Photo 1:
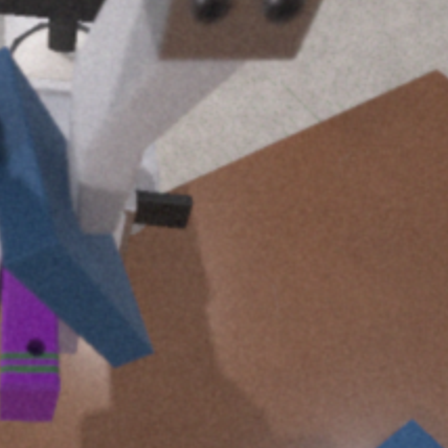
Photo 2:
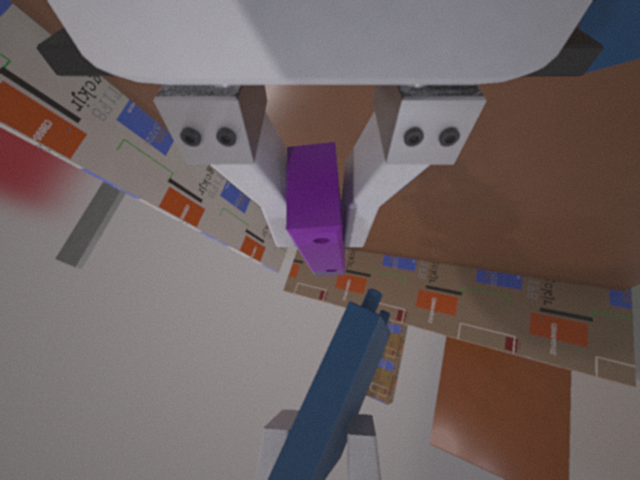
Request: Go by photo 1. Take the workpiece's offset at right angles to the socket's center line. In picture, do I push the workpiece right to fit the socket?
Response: No

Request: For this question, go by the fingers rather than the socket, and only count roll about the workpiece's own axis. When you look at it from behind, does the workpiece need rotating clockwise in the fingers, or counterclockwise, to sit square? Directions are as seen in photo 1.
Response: clockwise

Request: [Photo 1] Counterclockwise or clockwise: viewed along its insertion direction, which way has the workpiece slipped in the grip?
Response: It has slipped counterclockwise in the grip.

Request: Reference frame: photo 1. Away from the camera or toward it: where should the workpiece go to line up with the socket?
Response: Away from it

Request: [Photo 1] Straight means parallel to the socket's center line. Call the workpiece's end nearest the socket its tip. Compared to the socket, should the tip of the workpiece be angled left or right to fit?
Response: Left.

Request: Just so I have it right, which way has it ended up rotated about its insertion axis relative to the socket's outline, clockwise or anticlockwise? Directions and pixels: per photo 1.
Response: Anticlockwise

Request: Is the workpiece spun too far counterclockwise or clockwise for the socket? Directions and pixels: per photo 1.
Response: Counterclockwise

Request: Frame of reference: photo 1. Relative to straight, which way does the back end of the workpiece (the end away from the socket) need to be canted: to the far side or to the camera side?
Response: Far side
